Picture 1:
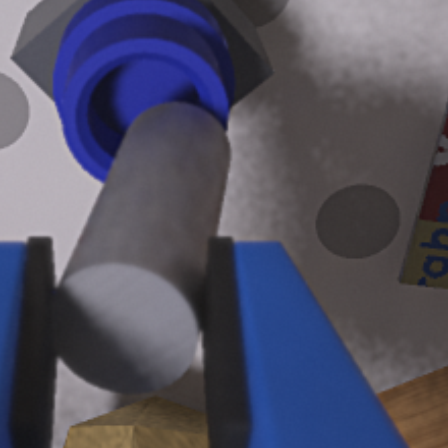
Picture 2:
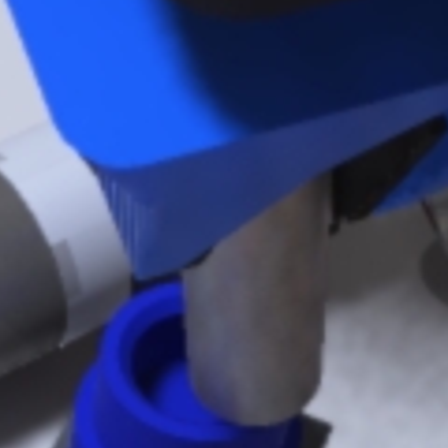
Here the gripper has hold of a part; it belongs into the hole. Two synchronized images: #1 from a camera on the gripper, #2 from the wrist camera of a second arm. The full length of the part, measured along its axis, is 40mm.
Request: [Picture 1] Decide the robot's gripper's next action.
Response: Swing the part's tail end 10° to the right, pivoting on its tip. Shift the part 3.8 mm to the left and 4.6 mm nearer to the camera. Then slide it straight in.
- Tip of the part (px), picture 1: [177, 152]
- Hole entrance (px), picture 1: [144, 118]
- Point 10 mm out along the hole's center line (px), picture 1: [146, 150]
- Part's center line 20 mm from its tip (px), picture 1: [154, 226]
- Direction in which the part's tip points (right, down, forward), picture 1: [0.17, -0.36, 0.92]
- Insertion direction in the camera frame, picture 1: [0.00, -0.37, 0.93]
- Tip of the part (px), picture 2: [254, 370]
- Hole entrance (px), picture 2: [201, 358]
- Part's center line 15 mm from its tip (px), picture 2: [254, 290]
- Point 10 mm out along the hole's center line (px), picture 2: [213, 301]
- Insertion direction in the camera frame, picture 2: [0.03, 0.61, 0.79]
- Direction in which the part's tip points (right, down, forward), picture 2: [0.19, 0.56, 0.81]
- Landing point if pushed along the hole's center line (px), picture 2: [253, 377]
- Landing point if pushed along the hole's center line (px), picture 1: [176, 148]
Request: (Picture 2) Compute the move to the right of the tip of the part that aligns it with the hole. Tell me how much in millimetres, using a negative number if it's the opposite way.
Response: -5.9
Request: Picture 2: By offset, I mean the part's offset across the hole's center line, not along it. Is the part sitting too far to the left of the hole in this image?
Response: No
